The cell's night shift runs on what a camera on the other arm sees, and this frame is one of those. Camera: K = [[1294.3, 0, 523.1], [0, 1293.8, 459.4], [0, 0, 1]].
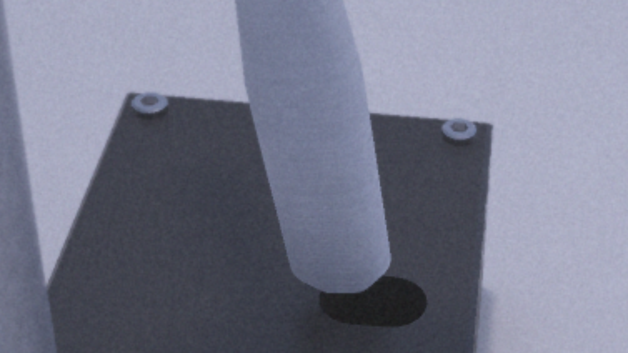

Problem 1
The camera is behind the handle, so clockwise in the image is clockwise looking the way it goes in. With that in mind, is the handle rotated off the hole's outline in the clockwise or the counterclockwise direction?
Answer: It's rotated off in the counterclockwise direction.

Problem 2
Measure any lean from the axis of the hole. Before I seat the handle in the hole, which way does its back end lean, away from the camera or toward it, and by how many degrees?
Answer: Toward the camera, by 8 degrees.

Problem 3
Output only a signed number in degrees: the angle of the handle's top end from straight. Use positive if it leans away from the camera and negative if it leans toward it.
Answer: -8

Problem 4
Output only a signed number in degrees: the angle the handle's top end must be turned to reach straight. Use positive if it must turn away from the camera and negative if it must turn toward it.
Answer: 8

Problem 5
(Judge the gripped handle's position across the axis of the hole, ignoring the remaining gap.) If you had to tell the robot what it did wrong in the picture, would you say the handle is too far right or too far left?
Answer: I'd say it's too far left.

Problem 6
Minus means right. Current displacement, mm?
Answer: 4.1 mm

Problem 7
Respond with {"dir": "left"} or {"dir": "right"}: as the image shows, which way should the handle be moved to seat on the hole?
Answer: {"dir": "right"}

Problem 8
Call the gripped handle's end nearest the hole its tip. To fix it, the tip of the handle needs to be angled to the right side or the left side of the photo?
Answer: It needs to be angled to the left side.

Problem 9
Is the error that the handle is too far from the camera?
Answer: Yes

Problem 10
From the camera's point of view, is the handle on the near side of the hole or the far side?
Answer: The far side.
